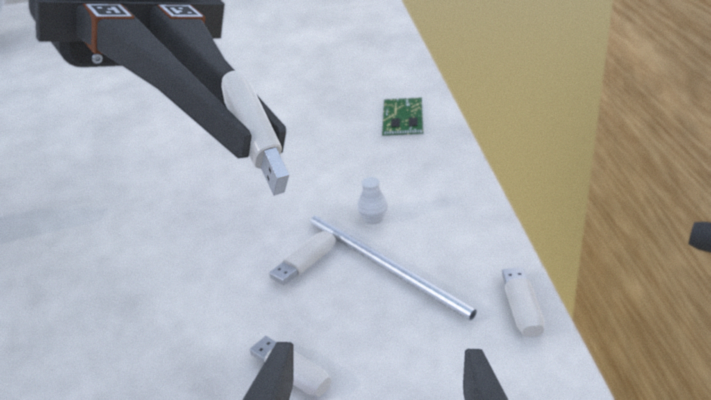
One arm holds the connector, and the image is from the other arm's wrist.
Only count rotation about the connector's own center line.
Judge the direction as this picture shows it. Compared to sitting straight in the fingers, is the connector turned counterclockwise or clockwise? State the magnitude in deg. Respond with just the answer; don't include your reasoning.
counterclockwise, 14.0 degrees
